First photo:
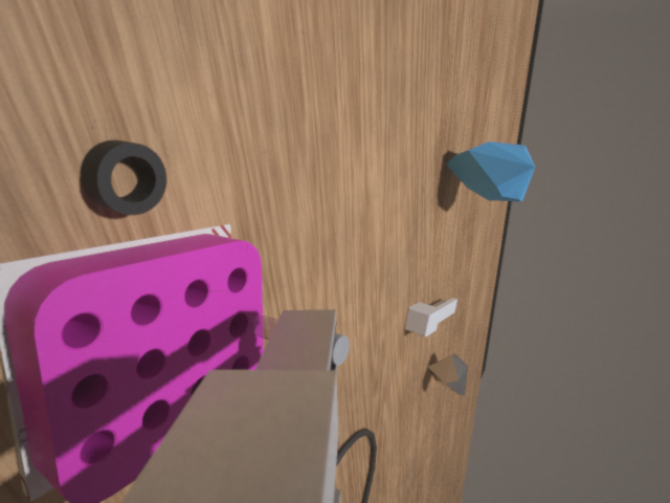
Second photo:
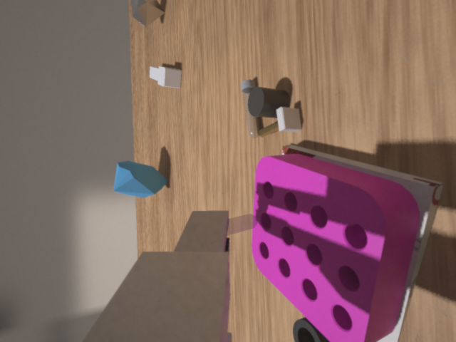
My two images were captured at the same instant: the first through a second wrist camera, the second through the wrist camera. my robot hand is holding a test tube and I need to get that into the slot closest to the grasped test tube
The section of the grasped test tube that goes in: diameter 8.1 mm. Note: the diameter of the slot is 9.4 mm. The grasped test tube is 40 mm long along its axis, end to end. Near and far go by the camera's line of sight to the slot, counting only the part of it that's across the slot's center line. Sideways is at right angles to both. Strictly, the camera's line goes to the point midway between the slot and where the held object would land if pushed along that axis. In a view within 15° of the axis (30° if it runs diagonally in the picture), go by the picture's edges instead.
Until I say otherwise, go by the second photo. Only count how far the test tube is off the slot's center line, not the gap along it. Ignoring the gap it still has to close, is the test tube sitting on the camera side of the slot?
No

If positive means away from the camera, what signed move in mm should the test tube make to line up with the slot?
-4 mm

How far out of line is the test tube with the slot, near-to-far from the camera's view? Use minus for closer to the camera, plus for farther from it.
+4 mm

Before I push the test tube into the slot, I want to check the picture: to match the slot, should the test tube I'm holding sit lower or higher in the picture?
lower
